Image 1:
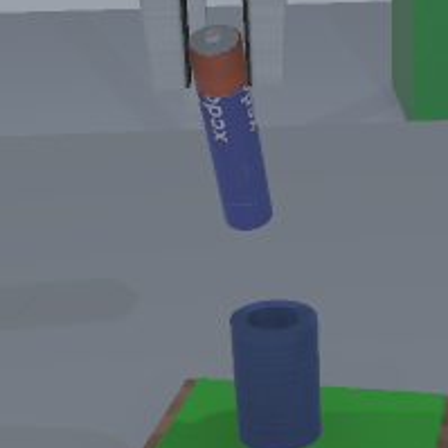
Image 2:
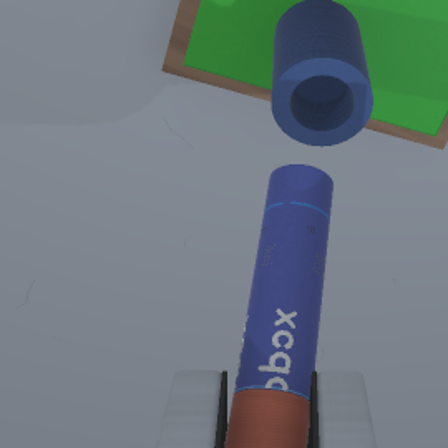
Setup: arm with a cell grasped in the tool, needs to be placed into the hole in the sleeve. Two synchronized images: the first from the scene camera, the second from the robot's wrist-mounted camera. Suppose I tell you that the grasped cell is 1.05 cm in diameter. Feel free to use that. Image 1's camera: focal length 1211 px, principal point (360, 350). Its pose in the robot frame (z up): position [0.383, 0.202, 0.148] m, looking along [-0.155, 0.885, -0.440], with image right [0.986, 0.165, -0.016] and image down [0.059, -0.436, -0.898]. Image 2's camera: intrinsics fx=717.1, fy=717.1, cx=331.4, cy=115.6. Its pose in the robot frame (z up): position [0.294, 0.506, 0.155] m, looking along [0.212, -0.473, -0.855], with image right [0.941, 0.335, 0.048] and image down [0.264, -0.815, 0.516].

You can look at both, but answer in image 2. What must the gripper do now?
Swing the cell's tail end 8° right and 21° closer to the camera, pivoting on its tip. Move the cell 4.2 mm right. Then push it straight in.
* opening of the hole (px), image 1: (273, 317)
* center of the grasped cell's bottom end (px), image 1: (249, 215)
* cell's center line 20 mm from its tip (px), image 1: (234, 141)
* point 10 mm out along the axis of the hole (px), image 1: (271, 276)
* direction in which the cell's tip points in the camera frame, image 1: [0.08, 0.66, 0.74]
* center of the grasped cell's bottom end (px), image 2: (301, 180)
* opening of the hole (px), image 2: (322, 103)
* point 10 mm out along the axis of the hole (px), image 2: (324, 131)
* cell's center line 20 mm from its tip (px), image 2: (286, 296)
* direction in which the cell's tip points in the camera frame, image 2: [0.09, -0.79, 0.61]
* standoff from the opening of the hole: 24.5 mm
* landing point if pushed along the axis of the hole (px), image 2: (300, 104)
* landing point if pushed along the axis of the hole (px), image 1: (255, 319)

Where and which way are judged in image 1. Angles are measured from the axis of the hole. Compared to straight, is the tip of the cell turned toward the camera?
No

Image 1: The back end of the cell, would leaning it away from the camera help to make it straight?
Yes
